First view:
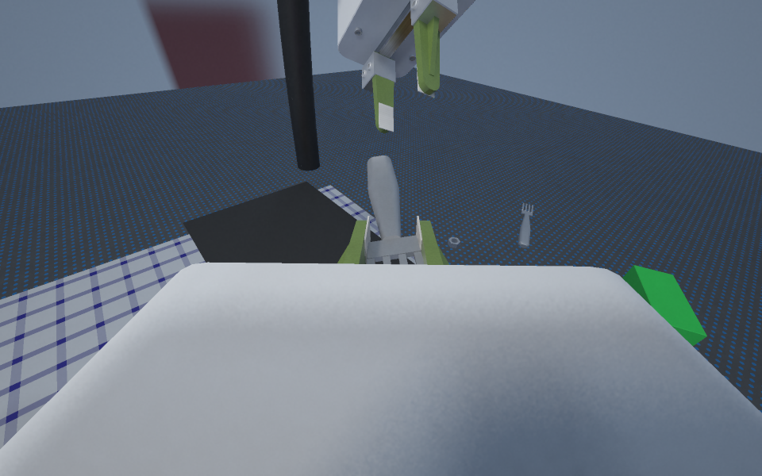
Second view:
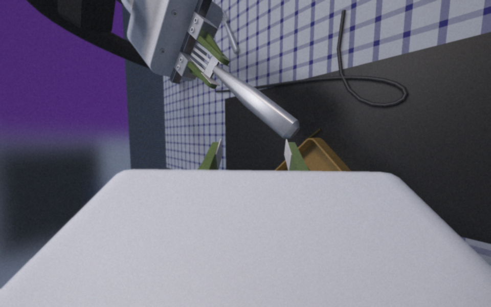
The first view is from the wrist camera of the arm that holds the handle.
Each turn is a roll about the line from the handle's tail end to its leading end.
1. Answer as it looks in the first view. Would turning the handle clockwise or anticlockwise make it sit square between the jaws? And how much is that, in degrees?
7 deg clockwise
